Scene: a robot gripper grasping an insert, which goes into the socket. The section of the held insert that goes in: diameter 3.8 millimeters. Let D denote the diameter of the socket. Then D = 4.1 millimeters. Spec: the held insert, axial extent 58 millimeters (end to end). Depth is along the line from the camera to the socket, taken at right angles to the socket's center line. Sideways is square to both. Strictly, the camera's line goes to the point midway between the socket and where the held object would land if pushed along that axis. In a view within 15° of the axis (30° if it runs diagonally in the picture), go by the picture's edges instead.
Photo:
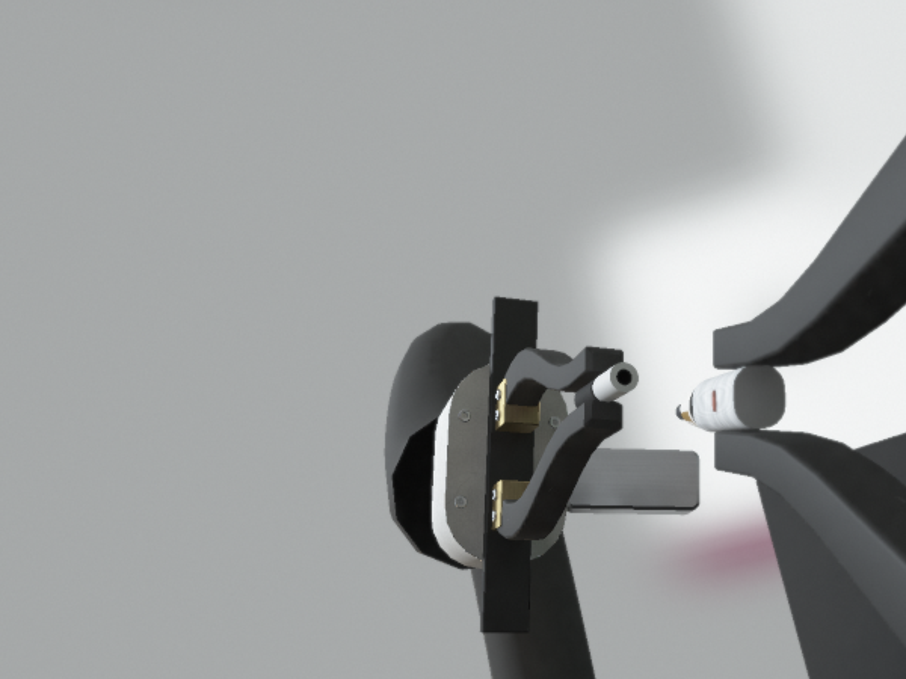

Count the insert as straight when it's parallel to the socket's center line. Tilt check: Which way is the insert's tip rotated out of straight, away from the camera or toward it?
The tip is rotated 12.4° away from the camera.

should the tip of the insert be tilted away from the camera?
no

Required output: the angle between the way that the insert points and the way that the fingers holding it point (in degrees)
6.8

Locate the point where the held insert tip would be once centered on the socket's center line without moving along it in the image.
[651, 360]

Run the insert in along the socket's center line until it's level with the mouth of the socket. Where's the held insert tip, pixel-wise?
[654, 424]

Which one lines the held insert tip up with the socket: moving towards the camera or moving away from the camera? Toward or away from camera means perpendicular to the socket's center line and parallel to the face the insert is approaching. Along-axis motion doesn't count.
Towards

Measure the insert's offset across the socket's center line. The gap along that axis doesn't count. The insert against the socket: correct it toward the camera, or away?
toward the camera

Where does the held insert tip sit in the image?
[683, 411]

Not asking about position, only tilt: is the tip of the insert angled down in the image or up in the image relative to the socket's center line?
Up

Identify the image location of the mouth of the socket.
[624, 377]

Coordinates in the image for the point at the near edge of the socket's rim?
[617, 380]

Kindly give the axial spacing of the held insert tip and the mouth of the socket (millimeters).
19.1

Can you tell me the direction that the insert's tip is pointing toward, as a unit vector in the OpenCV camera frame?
[-0.12, 0.02, 0.99]

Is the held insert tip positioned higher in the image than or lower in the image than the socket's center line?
Lower

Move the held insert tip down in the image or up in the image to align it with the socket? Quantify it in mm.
13.8 mm up

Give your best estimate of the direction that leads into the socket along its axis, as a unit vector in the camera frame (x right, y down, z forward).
[-0.30, 0.14, 0.94]

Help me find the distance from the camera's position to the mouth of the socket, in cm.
21.9 cm
